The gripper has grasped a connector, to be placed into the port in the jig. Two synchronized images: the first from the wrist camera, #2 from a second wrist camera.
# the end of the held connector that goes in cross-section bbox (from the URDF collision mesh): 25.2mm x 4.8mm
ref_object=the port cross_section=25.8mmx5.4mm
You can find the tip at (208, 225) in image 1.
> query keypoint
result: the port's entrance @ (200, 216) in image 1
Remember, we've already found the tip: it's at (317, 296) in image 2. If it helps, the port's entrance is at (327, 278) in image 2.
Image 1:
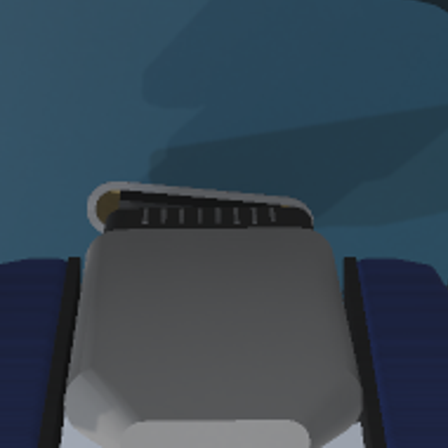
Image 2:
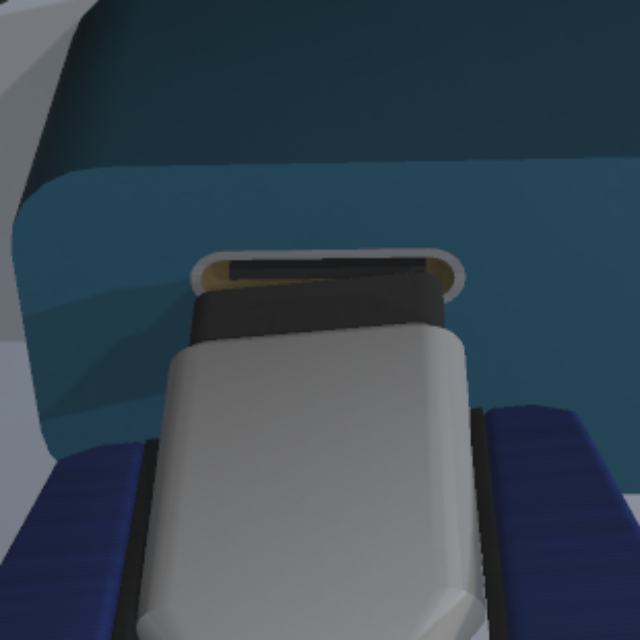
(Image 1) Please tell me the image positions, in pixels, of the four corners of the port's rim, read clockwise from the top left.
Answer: (99, 187), (305, 206), (300, 245), (95, 226)
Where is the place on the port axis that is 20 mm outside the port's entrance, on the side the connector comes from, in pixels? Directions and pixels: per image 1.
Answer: (199, 325)
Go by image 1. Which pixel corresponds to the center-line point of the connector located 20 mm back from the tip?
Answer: (211, 319)
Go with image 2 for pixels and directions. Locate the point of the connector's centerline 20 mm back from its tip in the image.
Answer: (313, 471)
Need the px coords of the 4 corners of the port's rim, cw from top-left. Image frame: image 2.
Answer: (201, 260), (452, 256), (452, 297), (205, 301)
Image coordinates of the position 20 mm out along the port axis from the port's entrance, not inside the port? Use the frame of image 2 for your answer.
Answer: (323, 435)
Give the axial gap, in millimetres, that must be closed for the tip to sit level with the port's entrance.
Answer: 2.1 mm
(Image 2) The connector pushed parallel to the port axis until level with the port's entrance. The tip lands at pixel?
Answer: (318, 281)
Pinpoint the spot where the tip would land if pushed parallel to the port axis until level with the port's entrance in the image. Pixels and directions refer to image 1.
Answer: (208, 215)
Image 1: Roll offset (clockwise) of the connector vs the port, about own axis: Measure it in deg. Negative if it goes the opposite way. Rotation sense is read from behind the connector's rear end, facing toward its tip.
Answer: -6
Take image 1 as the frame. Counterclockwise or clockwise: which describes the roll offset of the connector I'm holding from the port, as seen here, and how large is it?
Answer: Counterclockwise, 6°.
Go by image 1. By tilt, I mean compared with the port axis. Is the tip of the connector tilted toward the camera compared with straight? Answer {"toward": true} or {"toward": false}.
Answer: {"toward": false}
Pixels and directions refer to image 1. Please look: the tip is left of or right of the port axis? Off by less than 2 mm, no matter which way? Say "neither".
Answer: neither
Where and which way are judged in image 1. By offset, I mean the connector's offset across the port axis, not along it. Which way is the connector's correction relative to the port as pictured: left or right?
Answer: Left
